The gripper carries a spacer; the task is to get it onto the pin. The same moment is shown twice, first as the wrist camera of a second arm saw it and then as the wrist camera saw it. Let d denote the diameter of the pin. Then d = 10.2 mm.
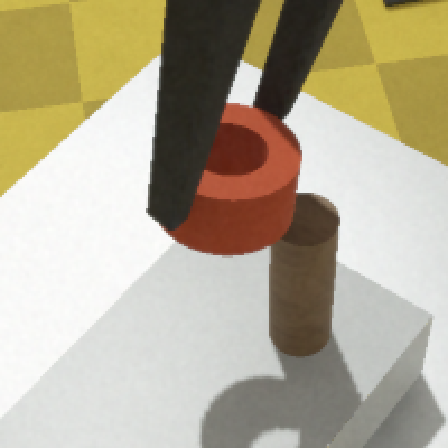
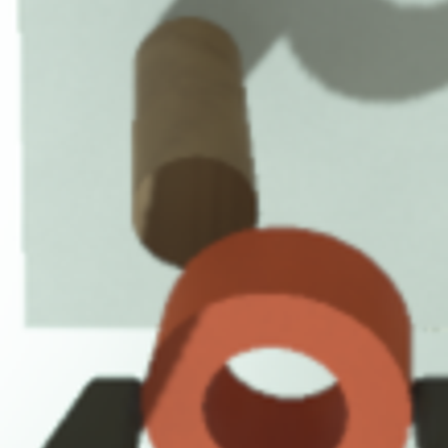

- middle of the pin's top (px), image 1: (305, 218)
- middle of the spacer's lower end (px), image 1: (222, 207)
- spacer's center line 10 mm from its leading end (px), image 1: (227, 153)
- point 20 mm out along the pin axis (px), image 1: (309, 120)
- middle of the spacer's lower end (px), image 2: (287, 337)
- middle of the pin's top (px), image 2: (195, 214)
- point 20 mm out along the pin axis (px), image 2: (202, 351)
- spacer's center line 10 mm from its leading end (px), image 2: (275, 407)
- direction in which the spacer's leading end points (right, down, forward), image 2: [0.09, -0.42, 0.90]
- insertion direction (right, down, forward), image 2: [-0.07, -0.43, 0.90]
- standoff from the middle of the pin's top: 0.0033 m
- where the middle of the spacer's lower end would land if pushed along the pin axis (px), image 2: (284, 315)
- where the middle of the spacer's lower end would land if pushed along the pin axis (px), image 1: (223, 221)

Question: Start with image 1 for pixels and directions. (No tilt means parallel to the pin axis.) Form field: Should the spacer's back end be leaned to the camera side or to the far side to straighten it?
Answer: The back end should be leaned 7° to the camera side.

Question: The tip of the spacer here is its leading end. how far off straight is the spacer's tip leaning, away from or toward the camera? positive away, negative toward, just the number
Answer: -7°

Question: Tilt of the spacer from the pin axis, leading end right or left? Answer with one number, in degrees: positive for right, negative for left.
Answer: -5

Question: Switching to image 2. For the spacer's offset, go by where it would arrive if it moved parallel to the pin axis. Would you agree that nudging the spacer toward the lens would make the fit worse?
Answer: No

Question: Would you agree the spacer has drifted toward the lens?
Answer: No
